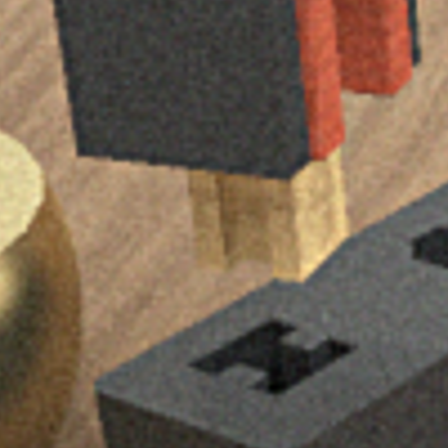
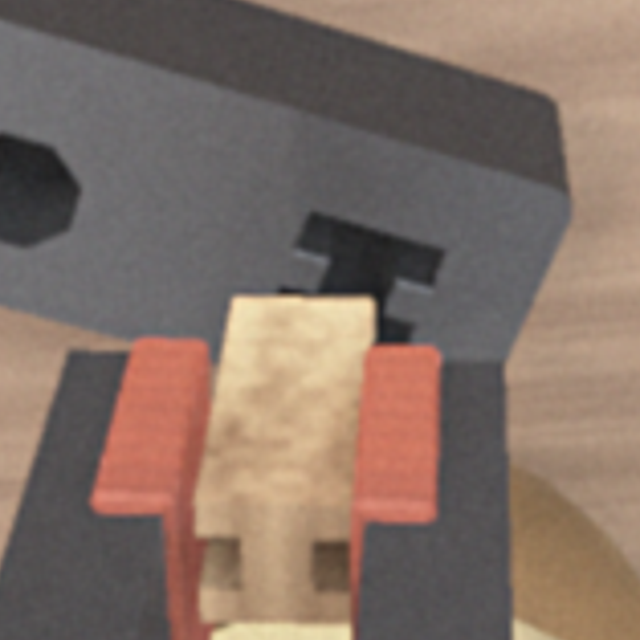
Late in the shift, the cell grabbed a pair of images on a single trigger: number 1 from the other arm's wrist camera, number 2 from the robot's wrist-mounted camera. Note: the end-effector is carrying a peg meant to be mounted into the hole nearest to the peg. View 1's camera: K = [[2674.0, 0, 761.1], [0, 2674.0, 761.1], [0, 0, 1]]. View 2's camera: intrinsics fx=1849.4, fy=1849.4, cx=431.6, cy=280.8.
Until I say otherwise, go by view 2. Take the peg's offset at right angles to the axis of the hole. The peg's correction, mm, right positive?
4.4 mm
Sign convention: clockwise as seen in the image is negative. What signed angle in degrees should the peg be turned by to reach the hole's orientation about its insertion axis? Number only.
-18
